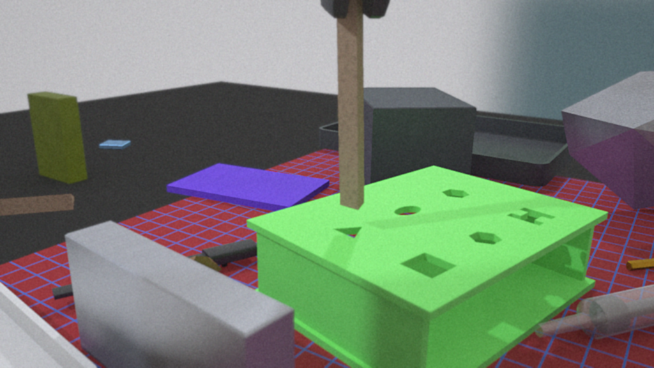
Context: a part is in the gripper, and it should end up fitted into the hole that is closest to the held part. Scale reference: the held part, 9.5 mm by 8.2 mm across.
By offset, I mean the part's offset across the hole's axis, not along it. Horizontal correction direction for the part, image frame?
left
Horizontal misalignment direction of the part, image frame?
right
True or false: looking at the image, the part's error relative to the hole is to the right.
True
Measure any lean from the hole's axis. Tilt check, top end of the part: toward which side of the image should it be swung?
Right
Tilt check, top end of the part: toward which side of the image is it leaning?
Left
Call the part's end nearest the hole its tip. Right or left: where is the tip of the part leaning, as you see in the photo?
right
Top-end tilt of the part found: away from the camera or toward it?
The top end is tilted 3° away from the camera.
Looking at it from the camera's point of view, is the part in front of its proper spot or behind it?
behind
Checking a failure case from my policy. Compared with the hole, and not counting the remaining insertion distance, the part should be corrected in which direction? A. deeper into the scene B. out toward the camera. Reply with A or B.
B
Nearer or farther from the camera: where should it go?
nearer
